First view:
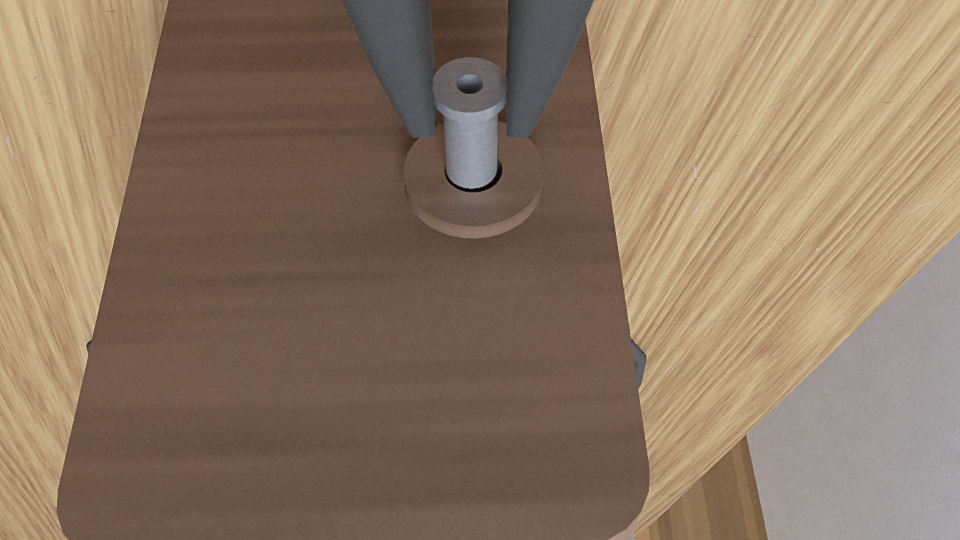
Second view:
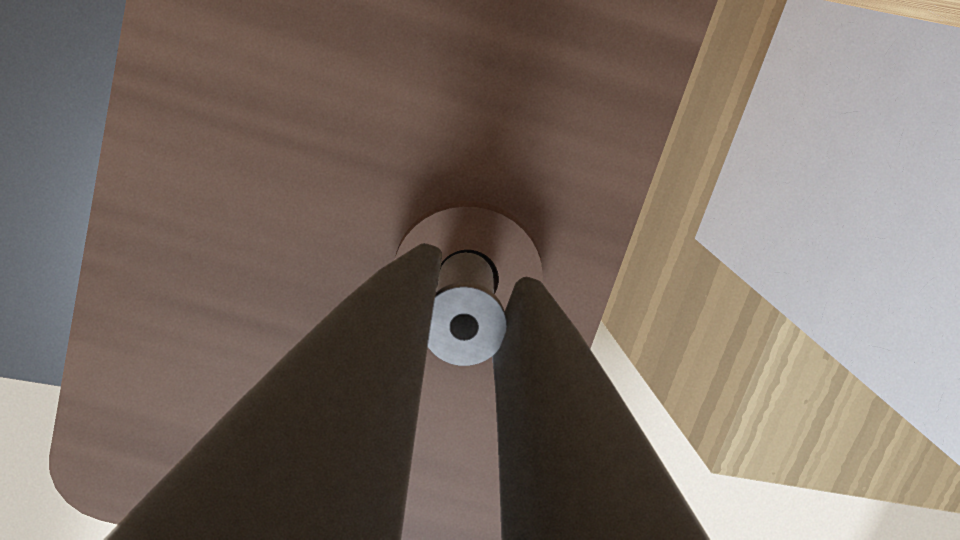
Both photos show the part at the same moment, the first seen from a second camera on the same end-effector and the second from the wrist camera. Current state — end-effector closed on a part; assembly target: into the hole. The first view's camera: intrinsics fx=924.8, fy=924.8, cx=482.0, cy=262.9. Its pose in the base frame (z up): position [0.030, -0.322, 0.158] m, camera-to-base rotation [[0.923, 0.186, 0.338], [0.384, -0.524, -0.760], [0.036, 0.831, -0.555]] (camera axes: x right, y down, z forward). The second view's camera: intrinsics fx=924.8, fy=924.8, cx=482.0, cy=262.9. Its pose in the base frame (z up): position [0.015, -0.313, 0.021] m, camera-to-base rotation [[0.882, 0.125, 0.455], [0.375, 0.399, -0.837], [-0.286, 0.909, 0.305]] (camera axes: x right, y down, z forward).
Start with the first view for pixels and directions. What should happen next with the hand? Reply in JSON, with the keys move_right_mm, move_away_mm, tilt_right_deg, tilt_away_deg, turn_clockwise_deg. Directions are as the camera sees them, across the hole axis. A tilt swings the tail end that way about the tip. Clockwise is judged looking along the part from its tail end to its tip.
{"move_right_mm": 0.3, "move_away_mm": -0.1, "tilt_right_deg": 0, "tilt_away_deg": 0, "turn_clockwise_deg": 0}
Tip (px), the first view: [471, 168]
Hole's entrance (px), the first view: [473, 169]
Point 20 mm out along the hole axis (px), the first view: [471, 77]
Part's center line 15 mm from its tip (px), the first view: [470, 101]
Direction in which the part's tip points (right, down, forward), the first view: [0.00, 0.56, 0.83]
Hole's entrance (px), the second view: [467, 279]
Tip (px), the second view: [466, 278]
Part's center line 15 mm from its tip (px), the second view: [464, 317]
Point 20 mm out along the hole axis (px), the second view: [465, 332]
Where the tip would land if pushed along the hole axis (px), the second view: [466, 278]
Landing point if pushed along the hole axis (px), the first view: [471, 169]
